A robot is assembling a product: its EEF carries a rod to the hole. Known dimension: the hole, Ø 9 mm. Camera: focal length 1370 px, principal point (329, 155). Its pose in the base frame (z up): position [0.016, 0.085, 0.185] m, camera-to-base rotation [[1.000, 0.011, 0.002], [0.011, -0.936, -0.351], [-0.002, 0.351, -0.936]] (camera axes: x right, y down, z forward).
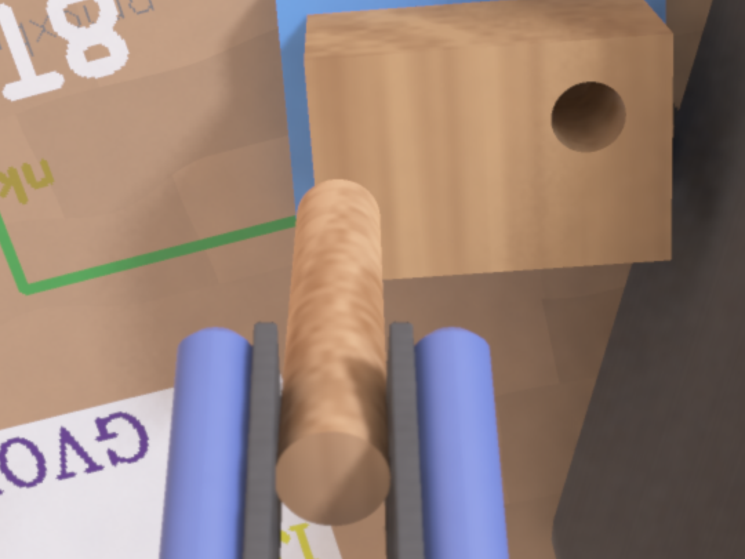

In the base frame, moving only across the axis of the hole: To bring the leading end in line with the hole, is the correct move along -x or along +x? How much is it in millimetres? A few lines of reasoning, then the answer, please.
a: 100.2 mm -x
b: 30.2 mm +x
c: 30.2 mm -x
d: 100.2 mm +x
Move right ≈ 28.8 mm, along [0.96, 0.29, 0.00]
Move to the far side ≈ 8.7 mm, along [0.29, -0.96, 0.00]
x: 28.8 × 0.96 + 8.7 × 0.29 = 30.2 mm
Final answer: b
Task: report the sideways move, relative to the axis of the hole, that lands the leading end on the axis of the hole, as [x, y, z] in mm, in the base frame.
[30.1, 0.1, 0.0]
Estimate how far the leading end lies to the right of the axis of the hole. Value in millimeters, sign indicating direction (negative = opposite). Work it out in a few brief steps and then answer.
Leading end at (338, 217), hole at (588, 117)
Gap along the axis ≈ 31.1 mm
Pushed straight in, it lands at (337, 115)
Its miss has a component of 241.5 px left
Scale that way ≈ 8.38 px/mm
Offset = 241.5 / 8.38 = 28.8 mm
Final answer: -28.8
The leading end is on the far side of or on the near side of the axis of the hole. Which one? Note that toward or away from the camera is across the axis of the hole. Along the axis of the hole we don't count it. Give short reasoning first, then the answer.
Leading end at (338, 217), hole at (588, 117)
Gap along the axis ≈ 31.1 mm
Pushed straight in, it lands at (337, 115)
Its miss has a component of 68.6 px to the near side
Scale that way ≈ 7.86 px/mm
Offset = 68.6 / 7.86 = 8.7 mm
Final answer: near side
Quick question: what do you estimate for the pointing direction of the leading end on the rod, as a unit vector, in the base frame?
[0.01, 0.06, -1.00]
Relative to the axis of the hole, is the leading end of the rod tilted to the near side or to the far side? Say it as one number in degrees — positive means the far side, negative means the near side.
-3
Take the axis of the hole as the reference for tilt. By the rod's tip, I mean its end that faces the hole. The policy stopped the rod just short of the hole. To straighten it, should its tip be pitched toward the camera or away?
Its tip should be pitched away from the camera.
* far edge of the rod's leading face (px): (349, 252)
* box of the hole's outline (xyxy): [551, 81, 625, 152]
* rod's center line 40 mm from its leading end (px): (332, 464)
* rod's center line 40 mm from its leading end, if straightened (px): (340, 437)
